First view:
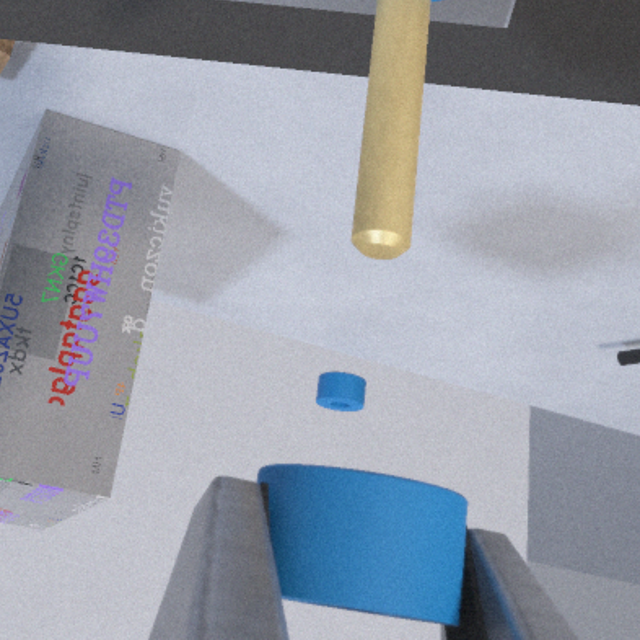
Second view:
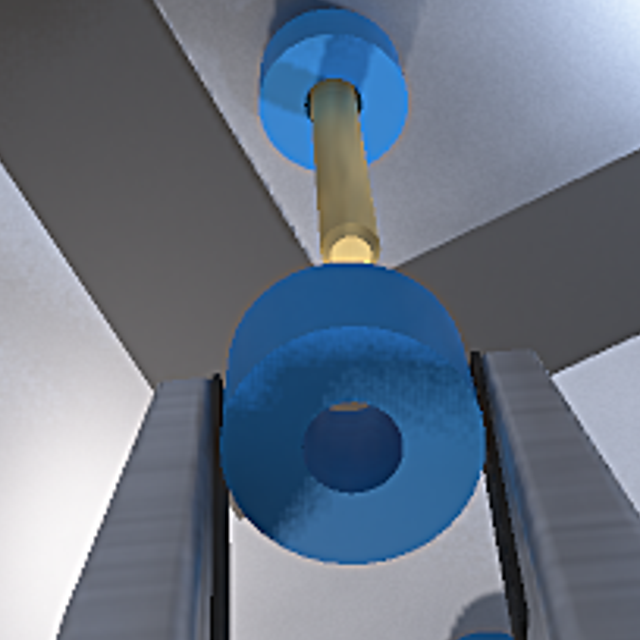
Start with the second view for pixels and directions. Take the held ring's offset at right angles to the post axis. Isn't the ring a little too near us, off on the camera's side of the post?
Yes

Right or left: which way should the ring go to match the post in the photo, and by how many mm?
Right, 1.8 mm

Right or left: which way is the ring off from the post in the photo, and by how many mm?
Left, 1.8 mm

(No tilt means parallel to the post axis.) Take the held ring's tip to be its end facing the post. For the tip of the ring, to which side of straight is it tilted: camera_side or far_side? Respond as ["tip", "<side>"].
["tip", "far_side"]
